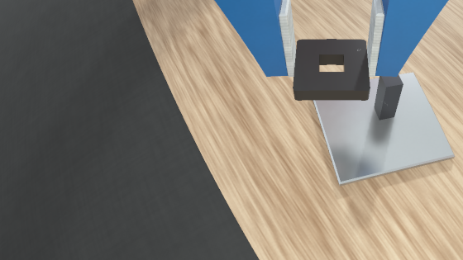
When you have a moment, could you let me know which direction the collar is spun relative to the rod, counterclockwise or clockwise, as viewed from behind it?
Clockwise
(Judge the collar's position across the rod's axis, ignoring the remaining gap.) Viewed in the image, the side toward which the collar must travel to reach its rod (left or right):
Right
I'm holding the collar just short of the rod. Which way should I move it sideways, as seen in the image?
Right.
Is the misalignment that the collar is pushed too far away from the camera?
No
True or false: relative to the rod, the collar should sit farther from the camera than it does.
True
